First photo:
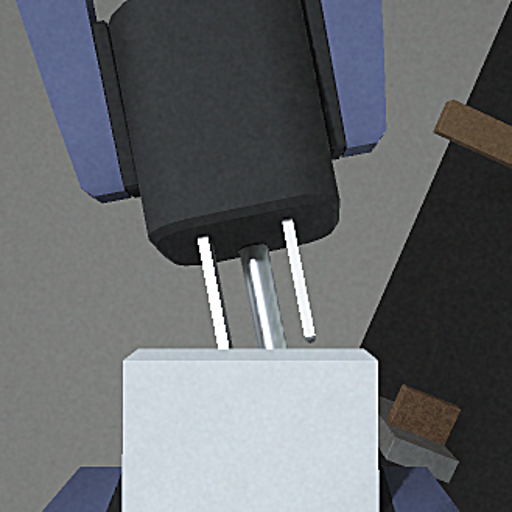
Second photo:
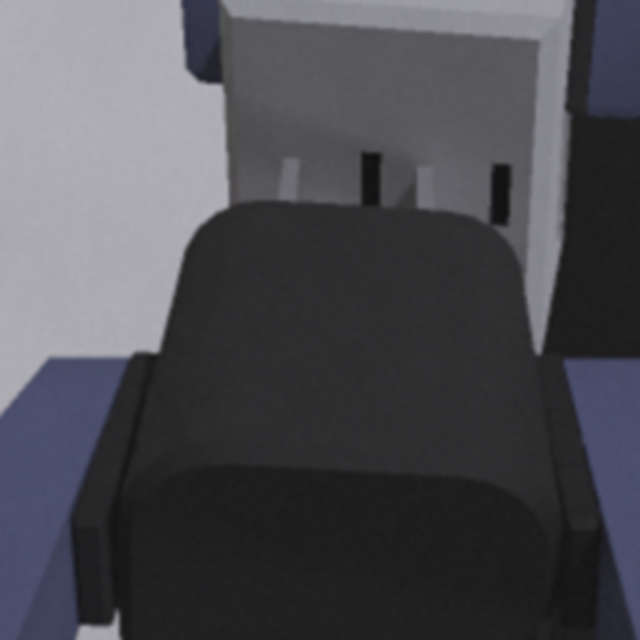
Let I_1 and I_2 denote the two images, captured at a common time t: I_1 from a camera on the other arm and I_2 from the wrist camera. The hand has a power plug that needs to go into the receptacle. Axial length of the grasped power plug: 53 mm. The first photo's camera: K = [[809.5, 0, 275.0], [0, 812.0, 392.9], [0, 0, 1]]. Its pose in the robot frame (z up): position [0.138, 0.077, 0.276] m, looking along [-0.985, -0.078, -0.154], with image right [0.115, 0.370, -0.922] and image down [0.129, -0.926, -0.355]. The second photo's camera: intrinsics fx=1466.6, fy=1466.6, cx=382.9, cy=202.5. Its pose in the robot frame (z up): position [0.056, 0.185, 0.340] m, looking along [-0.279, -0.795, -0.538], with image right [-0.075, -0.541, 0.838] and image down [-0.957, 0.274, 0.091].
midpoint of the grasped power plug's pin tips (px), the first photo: (271, 352)
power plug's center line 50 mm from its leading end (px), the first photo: (211, 43)

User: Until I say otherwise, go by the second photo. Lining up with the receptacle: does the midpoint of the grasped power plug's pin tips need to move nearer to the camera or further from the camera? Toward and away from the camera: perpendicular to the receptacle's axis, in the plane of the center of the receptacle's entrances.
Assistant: nearer

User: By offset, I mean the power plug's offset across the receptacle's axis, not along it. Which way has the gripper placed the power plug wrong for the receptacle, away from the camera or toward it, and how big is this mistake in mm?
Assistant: Away from the camera, 2.6 mm.
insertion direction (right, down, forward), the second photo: [0.19, -0.45, 0.87]
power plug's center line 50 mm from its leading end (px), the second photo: (336, 587)
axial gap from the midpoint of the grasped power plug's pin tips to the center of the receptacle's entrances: 1.5 mm
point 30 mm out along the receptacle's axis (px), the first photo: (221, 170)

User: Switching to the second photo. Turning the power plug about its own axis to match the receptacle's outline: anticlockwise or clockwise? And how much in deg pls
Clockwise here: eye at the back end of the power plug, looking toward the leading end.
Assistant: anticlockwise, 4°

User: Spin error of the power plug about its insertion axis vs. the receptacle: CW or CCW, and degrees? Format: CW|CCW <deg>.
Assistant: CW 4
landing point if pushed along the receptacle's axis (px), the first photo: (271, 361)
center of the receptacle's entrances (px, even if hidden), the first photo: (221, 361)
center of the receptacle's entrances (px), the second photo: (434, 235)

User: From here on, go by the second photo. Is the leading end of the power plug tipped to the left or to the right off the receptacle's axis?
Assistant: left

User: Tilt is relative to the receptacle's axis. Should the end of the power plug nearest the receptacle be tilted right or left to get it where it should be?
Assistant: right
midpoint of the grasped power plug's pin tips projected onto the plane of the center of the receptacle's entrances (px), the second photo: (356, 229)
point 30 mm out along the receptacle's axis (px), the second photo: (373, 408)
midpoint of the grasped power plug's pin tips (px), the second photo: (353, 235)
